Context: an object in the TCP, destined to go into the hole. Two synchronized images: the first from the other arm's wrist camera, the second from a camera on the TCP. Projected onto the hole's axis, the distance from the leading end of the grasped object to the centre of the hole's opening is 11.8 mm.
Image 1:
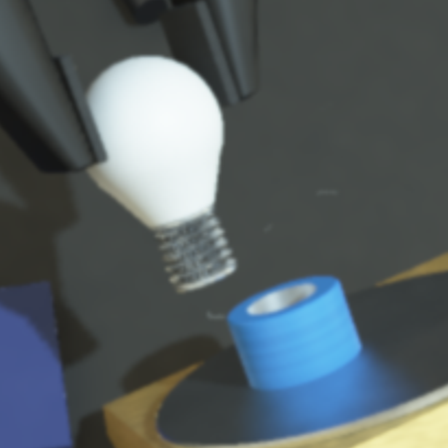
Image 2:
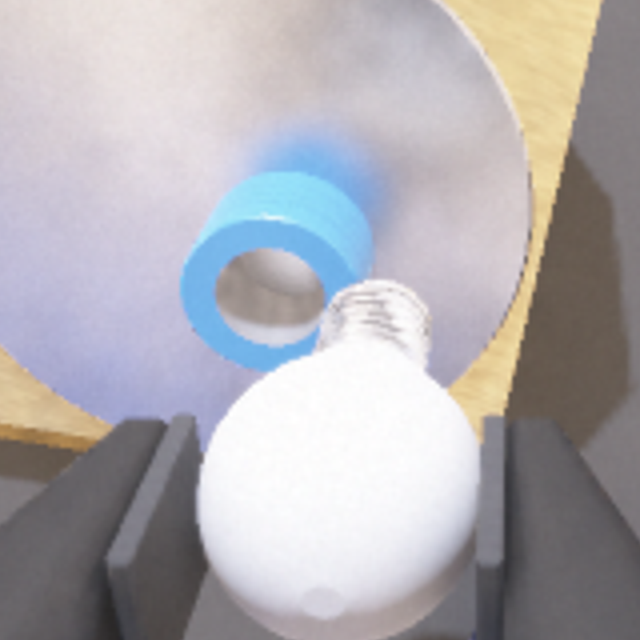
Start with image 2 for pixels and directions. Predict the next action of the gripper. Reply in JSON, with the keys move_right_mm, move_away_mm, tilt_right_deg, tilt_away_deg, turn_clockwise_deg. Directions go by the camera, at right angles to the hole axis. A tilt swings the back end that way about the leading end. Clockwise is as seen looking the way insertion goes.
{"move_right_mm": -14.4, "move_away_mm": 8.0, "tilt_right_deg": -1, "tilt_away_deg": -2, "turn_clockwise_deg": 0}
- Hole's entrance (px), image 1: (282, 299)
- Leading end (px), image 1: (205, 278)
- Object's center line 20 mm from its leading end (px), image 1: (169, 184)
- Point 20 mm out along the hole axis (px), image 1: (250, 209)
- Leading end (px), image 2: (378, 324)
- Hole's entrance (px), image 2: (270, 297)
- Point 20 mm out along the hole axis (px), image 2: (237, 380)
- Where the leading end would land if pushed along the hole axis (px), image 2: (388, 279)
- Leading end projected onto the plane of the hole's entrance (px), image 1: (225, 332)
